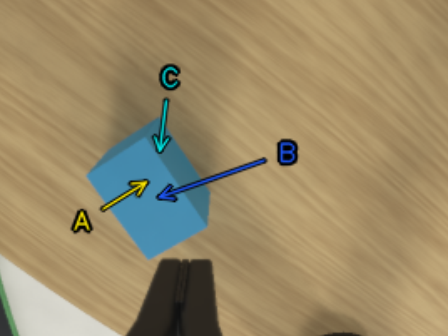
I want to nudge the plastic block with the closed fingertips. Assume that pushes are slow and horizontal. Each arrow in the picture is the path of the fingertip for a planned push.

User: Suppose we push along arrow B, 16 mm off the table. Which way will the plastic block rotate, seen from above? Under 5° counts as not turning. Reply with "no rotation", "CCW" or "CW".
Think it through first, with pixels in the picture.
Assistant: The push goes from [264, 160] to [159, 197].
In the picture, it goes mostly left.
The center of mass is at [153, 185]. Projected to the push's height, it's at [156, 177].
The push's line passes below the center of mass.
Pushing left, below the center of mass, turns it clockwise.
Answer: CW
